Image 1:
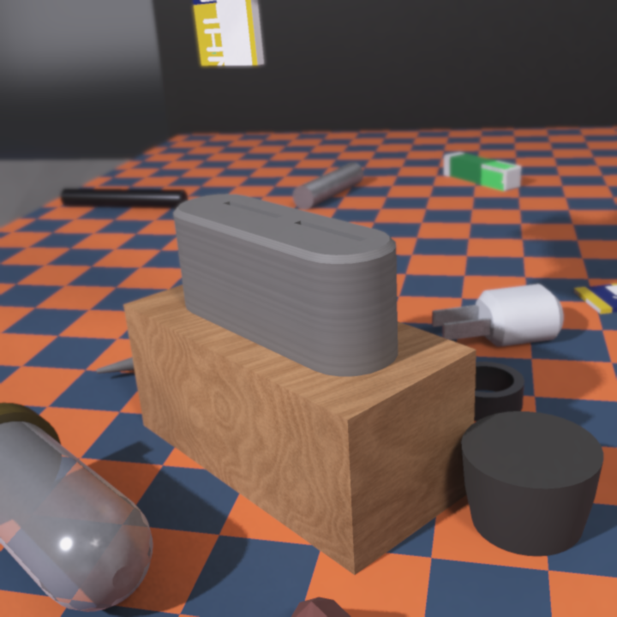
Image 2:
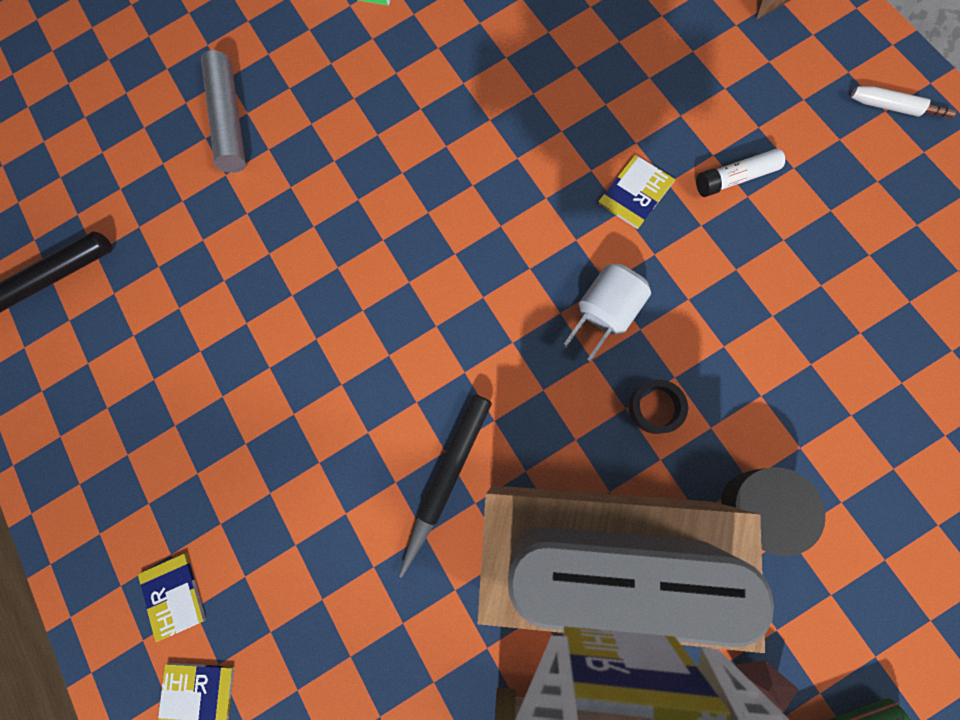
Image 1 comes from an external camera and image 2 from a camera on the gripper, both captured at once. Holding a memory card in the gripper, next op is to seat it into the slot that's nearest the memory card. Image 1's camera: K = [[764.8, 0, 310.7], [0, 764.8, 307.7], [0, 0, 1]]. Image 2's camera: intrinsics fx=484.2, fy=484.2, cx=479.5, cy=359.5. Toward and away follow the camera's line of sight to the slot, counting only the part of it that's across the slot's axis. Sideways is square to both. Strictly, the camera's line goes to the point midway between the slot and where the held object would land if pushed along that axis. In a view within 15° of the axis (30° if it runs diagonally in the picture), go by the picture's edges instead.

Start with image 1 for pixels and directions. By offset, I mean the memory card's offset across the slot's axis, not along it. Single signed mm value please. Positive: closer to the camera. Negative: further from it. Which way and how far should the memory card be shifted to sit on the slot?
-1.2
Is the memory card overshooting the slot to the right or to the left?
left
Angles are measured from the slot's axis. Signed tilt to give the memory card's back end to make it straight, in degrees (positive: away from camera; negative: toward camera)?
-2°
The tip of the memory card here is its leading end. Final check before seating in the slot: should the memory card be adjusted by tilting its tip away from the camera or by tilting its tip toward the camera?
It should be adjusted by tilting its tip 2° away from the camera.
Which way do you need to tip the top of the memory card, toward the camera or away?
toward
